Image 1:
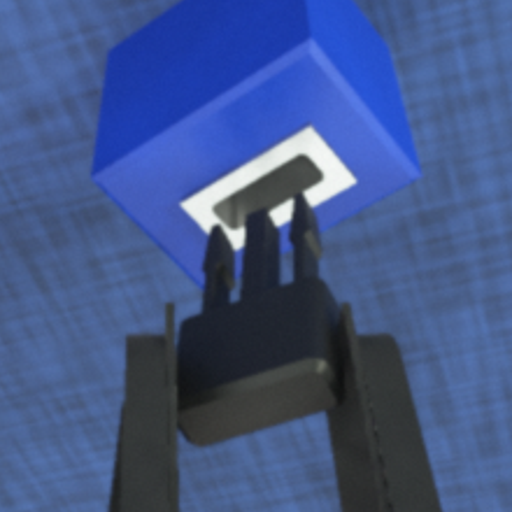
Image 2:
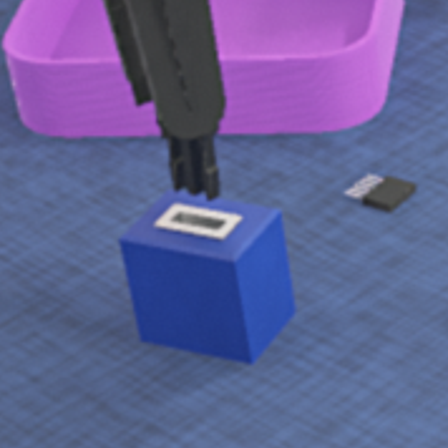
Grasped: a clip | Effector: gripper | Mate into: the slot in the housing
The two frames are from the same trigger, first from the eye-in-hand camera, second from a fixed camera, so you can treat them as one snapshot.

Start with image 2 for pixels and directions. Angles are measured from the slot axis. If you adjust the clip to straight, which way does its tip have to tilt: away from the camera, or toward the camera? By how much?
Away from the camera, 5 degrees
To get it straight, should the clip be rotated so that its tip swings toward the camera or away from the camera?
Away from the camera
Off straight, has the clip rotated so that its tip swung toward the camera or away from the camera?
Toward the camera
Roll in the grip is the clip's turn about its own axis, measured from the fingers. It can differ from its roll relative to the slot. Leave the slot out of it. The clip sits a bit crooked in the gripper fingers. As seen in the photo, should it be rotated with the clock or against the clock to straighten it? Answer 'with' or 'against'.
with
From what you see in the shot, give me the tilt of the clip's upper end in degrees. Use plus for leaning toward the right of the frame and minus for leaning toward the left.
3°
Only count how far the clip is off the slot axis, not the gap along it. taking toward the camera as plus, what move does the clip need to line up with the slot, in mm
+1 mm
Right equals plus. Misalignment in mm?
1 mm
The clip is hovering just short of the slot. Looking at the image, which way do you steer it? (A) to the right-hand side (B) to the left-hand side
B
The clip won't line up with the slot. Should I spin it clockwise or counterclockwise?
Spin it 10° counterclockwise.
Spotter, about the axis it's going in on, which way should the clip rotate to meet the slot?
Counterclockwise
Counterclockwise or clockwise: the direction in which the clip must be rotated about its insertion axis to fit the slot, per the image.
counterclockwise
